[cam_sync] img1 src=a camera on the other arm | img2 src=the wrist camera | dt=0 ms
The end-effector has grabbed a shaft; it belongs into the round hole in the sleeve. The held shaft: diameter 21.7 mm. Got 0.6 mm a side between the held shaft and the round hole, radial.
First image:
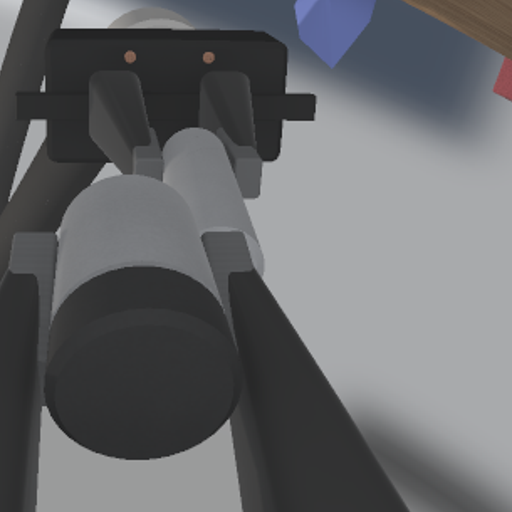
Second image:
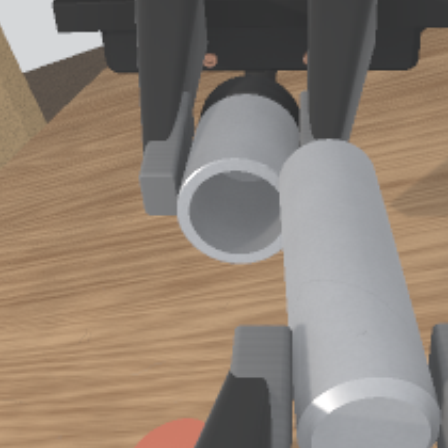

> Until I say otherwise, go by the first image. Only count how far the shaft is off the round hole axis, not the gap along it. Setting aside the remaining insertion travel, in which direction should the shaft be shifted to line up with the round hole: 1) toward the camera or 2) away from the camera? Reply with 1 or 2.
1
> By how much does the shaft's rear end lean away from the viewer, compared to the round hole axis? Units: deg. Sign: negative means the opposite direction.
1
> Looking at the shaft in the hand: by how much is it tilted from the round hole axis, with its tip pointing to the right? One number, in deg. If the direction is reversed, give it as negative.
-4
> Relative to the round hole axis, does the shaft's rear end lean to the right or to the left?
Right
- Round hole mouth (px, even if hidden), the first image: (128, 237)
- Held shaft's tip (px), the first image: (218, 273)
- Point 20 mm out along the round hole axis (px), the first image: (124, 200)
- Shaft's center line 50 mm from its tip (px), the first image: (200, 190)
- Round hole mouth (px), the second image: (237, 213)
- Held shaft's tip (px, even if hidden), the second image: (326, 178)
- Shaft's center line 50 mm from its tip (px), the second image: (350, 316)
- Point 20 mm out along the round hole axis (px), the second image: (230, 262)
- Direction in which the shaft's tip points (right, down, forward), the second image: [-0.06, -0.49, 0.87]
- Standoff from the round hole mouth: 3.3 mm
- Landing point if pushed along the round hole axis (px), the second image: (326, 171)
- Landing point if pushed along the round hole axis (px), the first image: (221, 280)
